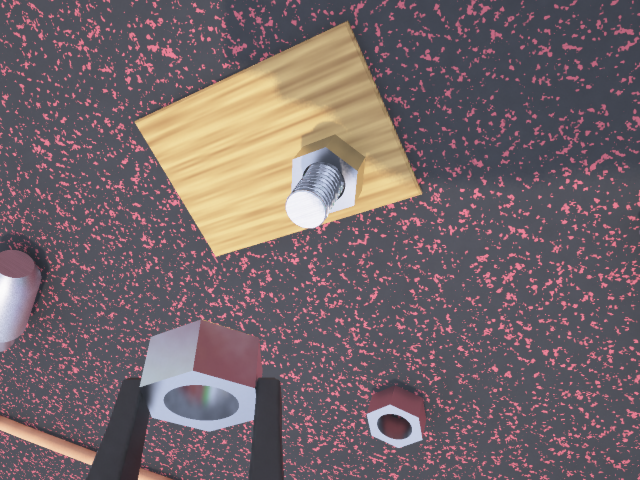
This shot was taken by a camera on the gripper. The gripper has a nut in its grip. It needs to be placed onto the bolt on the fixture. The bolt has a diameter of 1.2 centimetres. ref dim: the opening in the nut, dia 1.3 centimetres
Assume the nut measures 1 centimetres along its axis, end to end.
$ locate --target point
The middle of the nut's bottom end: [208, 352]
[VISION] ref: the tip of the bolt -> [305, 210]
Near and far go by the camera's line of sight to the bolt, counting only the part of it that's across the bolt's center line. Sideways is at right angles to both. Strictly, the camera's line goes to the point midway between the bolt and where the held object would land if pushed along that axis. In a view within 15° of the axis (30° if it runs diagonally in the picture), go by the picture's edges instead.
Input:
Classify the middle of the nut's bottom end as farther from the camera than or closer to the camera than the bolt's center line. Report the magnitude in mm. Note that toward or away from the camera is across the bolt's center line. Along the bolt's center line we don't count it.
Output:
1 mm closer
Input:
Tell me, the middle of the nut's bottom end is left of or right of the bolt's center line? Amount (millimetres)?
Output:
1 mm left
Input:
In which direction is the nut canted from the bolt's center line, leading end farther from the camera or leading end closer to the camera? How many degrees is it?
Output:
6° closer
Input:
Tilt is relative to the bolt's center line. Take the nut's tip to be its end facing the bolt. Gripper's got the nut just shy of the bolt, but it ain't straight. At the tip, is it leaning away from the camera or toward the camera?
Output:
Toward
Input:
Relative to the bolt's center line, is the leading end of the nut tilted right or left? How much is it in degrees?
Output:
22° left
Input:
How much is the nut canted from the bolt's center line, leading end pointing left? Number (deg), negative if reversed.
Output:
22
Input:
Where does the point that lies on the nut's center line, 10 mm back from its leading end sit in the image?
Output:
[201, 402]
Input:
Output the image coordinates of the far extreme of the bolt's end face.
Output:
[295, 225]
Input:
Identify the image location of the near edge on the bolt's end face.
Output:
[315, 194]
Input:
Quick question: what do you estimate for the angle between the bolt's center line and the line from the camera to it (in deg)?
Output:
34
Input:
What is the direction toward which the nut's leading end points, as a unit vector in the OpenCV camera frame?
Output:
[0.00, -0.74, 0.67]
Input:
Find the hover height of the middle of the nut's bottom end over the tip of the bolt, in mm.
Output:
59
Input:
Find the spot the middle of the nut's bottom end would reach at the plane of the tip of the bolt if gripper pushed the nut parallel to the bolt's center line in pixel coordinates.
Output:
[305, 206]
